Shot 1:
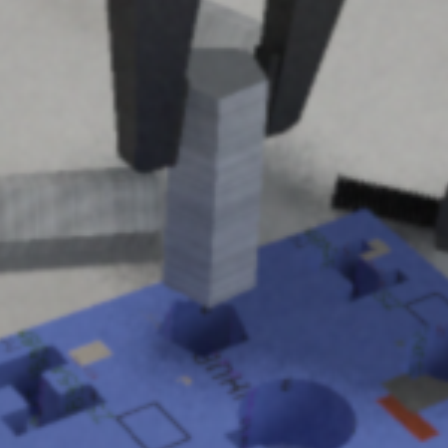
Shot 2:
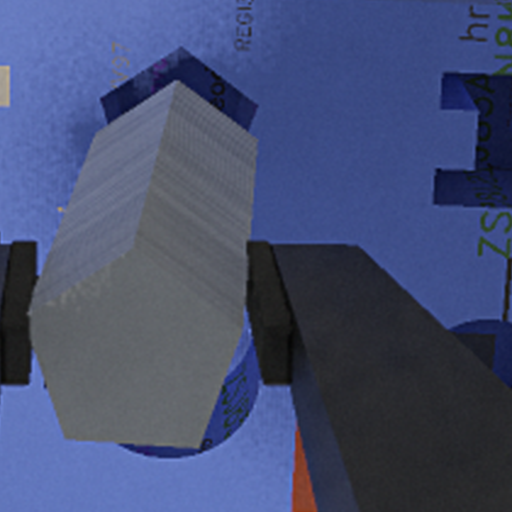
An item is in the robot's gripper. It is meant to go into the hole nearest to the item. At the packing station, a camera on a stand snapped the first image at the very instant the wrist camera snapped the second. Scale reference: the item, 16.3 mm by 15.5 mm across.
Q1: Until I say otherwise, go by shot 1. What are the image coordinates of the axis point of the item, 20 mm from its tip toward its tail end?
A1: [213, 185]
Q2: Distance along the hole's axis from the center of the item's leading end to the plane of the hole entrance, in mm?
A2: 11.3 mm
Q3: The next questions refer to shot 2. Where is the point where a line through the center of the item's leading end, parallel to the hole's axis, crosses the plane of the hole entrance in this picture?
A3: [176, 127]
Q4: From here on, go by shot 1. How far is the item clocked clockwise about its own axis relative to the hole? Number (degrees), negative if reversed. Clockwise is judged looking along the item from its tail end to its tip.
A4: -2
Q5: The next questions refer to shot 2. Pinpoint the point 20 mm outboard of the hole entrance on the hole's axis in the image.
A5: [176, 191]
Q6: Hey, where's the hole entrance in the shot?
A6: [177, 126]
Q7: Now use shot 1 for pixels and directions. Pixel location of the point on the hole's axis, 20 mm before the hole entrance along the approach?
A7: [213, 235]
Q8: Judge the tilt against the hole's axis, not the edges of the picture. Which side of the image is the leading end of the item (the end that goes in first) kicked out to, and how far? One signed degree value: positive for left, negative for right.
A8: -3°
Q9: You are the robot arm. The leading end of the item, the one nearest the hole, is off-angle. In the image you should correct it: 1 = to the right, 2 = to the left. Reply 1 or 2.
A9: 2
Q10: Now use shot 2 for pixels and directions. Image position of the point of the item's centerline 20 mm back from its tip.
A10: [159, 236]
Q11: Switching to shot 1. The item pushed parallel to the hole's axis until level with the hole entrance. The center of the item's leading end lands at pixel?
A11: [202, 327]
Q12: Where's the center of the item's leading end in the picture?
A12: [208, 276]
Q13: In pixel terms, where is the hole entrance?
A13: [203, 326]
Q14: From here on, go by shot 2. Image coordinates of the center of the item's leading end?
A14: [176, 161]
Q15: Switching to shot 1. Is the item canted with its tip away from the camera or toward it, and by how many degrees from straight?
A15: Tip away from the camera, 3°
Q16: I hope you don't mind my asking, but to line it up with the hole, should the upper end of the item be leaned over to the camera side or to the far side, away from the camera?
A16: Far side
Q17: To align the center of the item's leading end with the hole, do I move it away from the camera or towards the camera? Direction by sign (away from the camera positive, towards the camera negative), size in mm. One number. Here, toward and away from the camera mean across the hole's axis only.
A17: 0.1
